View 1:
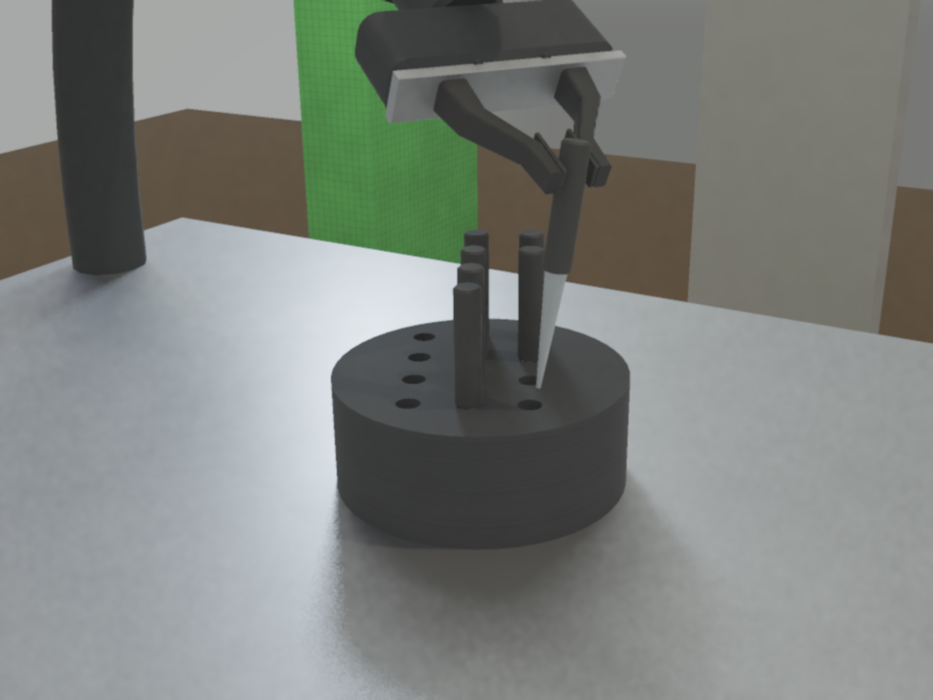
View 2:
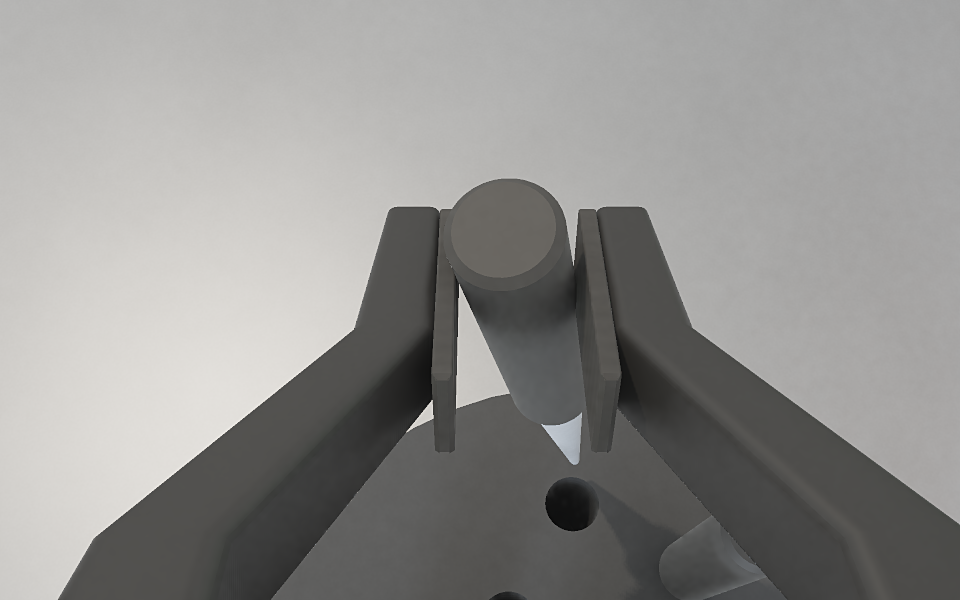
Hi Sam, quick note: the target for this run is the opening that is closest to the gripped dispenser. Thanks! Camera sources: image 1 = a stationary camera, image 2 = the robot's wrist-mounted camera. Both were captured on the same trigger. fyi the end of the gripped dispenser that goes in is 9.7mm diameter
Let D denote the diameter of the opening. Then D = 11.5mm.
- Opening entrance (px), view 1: [529, 404]
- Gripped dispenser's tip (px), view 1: [538, 387]
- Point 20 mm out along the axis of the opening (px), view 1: [530, 363]
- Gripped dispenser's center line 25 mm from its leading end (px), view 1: [546, 333]
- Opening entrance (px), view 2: [572, 503]
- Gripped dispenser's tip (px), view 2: [574, 459]
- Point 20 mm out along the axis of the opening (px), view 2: [581, 486]
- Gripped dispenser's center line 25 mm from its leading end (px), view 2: [565, 430]
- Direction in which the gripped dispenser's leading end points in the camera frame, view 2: [0.16, 0.37, 0.92]
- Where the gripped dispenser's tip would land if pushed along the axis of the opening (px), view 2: [569, 471]
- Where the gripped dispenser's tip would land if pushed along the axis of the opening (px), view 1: [538, 410]
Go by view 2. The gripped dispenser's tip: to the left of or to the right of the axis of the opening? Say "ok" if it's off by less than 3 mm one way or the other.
ok
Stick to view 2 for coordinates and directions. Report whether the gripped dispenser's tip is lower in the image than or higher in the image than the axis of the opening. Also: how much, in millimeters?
7.0 mm higher
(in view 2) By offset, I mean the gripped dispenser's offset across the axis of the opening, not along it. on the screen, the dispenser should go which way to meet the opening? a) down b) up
a
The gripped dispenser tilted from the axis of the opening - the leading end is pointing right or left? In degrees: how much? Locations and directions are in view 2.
9 degrees right
